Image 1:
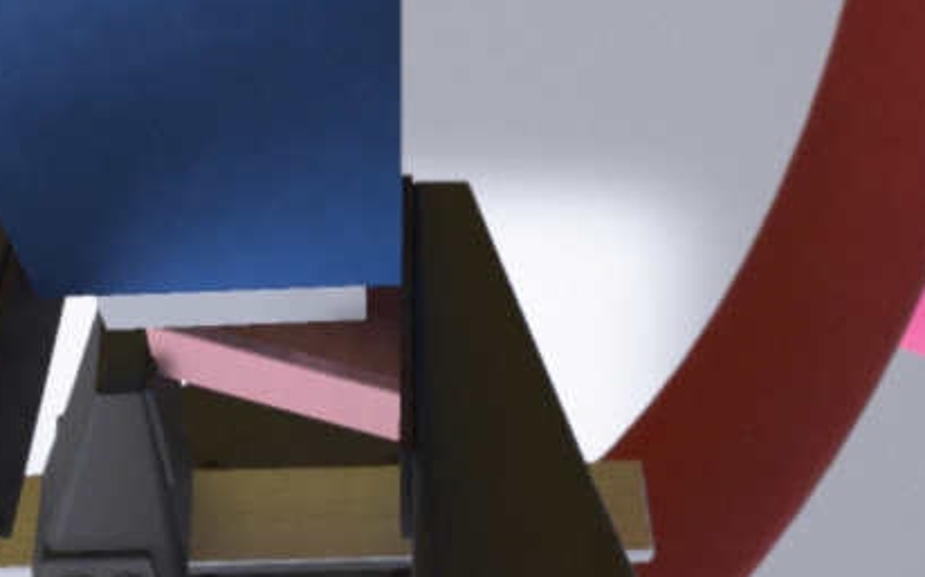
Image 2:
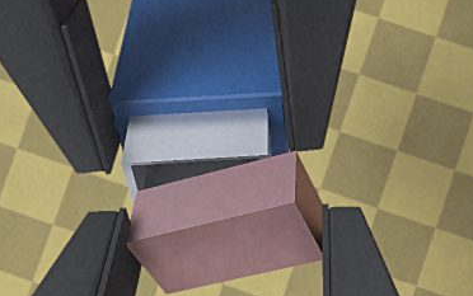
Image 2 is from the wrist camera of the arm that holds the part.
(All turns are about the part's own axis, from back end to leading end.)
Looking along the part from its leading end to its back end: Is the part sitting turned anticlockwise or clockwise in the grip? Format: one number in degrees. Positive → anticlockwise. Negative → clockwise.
-18
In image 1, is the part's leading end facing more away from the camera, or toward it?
toward
